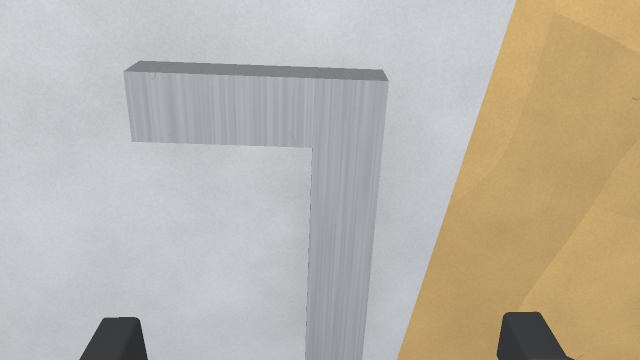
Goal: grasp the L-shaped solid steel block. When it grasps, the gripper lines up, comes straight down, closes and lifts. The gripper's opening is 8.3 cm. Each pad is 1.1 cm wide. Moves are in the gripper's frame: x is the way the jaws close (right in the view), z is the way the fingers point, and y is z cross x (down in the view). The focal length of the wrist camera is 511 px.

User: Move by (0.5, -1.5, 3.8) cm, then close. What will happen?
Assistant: The fingers miss it, and close on air.

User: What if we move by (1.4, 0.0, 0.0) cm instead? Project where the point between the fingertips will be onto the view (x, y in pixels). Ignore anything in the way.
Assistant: (380, 335)

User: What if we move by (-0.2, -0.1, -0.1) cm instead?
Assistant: (312, 338)

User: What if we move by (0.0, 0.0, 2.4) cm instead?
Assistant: (321, 277)

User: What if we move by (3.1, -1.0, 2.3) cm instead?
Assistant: (438, 245)
